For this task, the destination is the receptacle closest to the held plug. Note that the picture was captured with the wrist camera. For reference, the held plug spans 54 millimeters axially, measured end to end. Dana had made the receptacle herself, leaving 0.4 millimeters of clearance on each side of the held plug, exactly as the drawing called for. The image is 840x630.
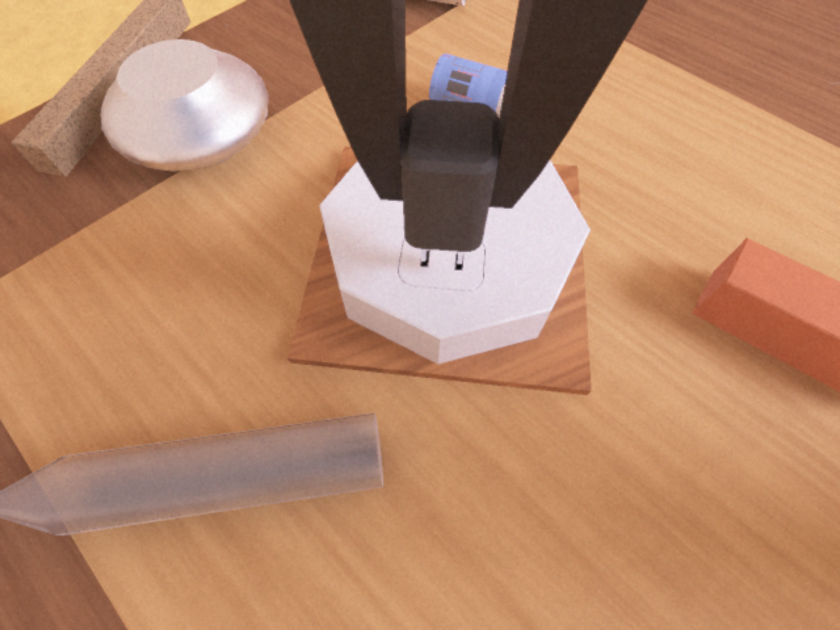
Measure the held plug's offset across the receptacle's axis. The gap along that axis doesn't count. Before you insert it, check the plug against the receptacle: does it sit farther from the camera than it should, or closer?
Closer

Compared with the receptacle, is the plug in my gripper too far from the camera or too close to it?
It's too close to the camera.
